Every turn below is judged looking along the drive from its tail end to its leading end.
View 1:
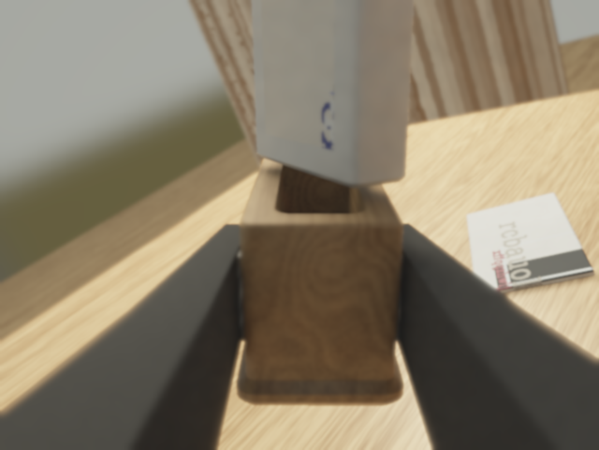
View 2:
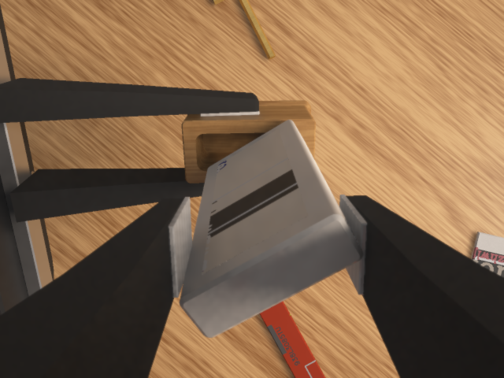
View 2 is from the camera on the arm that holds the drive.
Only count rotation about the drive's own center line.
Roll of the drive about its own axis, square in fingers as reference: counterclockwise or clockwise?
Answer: counterclockwise
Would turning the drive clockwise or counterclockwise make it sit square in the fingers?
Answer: clockwise
